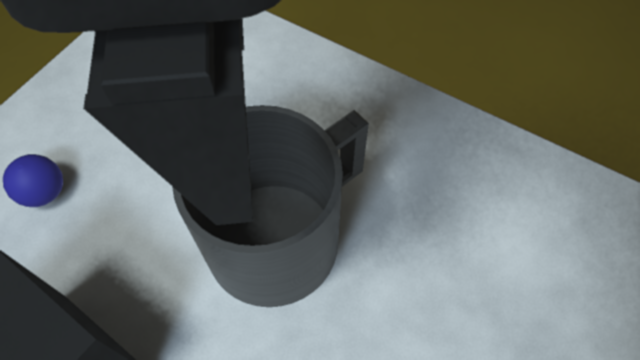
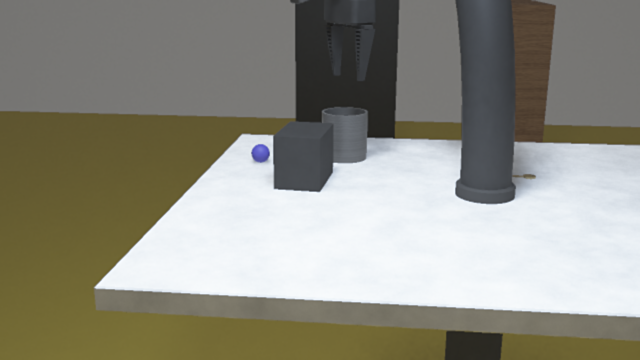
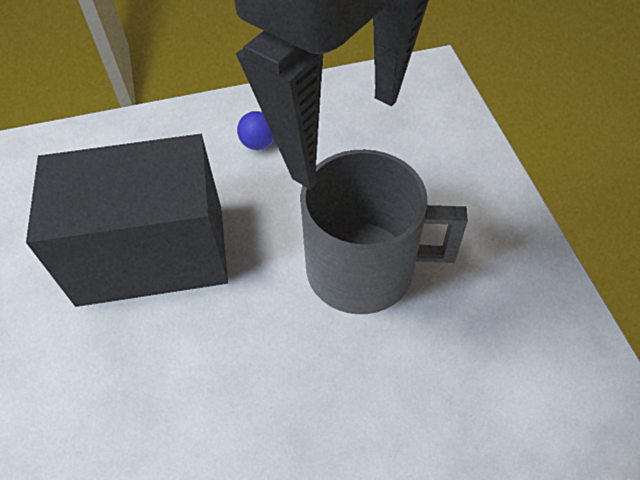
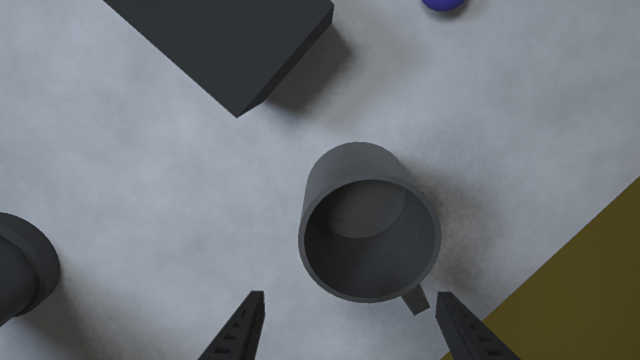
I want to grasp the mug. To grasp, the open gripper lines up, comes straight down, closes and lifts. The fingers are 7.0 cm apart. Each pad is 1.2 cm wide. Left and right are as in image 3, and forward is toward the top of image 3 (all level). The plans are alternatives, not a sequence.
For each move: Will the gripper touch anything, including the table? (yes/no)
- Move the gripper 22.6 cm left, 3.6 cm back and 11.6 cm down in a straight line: yes
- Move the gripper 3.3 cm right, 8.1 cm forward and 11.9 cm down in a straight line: yes
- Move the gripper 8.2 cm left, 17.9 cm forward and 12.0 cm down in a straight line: no
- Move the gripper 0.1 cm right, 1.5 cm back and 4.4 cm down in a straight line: no
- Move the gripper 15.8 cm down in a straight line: yes
